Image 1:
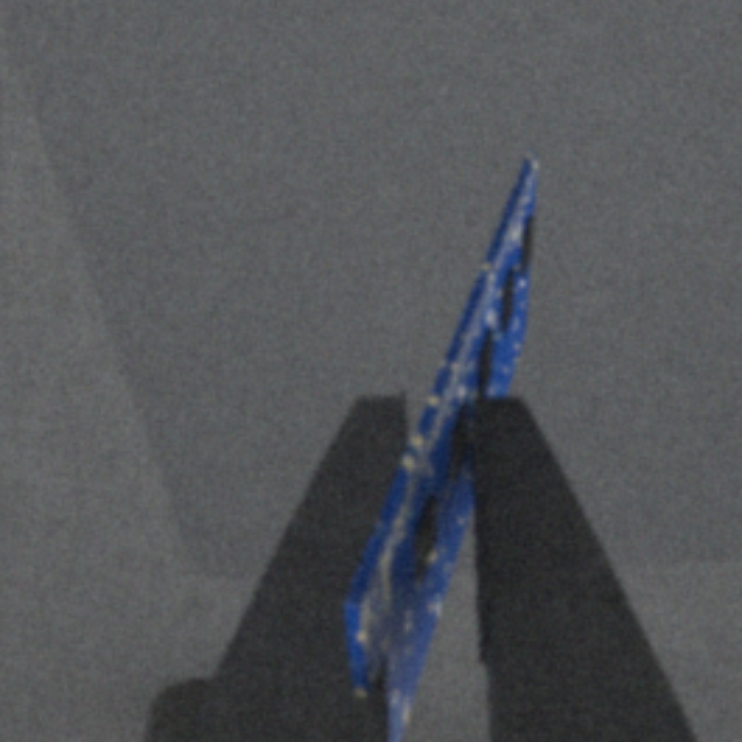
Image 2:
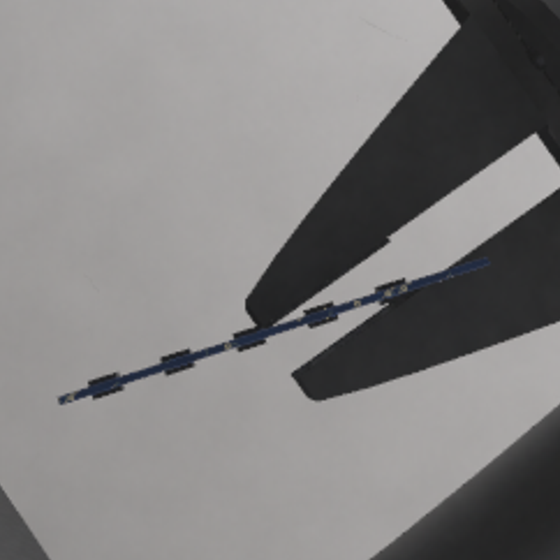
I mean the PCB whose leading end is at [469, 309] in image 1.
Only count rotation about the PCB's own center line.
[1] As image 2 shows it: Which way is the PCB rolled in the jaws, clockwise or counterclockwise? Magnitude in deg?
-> clockwise, 17 degrees
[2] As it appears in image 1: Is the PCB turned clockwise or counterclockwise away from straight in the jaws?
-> clockwise
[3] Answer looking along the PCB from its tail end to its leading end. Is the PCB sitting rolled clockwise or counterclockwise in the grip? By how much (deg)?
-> counterclockwise, 17 degrees
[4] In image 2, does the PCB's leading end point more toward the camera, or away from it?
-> toward
